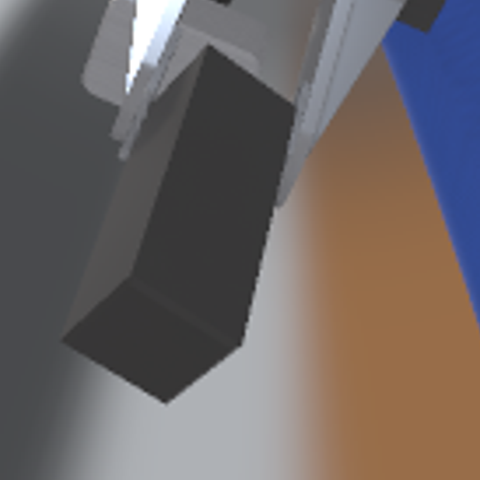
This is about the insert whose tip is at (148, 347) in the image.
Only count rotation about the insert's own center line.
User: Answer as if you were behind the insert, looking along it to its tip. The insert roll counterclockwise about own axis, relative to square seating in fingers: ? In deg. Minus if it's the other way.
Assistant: 16
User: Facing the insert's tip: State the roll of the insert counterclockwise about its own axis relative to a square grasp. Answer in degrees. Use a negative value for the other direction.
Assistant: -16
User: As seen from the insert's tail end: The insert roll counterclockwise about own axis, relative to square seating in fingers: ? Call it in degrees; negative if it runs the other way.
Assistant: 16
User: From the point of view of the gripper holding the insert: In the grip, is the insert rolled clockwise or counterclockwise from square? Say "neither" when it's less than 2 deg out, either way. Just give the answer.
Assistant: Counterclockwise
